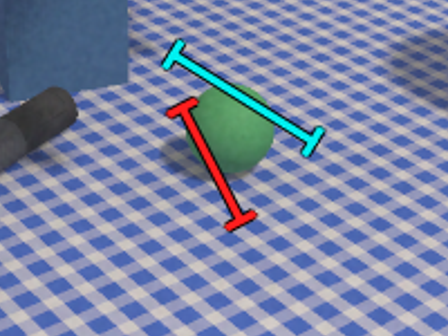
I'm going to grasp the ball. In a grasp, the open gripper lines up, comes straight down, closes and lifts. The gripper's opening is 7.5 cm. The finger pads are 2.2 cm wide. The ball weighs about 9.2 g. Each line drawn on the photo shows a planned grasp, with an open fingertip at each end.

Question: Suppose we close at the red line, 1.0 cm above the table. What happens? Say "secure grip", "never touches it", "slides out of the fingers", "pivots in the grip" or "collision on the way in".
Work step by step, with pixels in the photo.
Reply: Open fingertips: (182, 107) and (240, 220)
Way in: clear.
The fingers overlap it by 2.1 cm from their tips.
Width at the pads: 3.0 cm
Once gripped, the pads press on it head-on.
Weight: about 9.2 g
Center of mass: (230, 128), 0.8 cm horizontally from the middle of where it's gripped
The pads can hold that.
Answer: secure grip
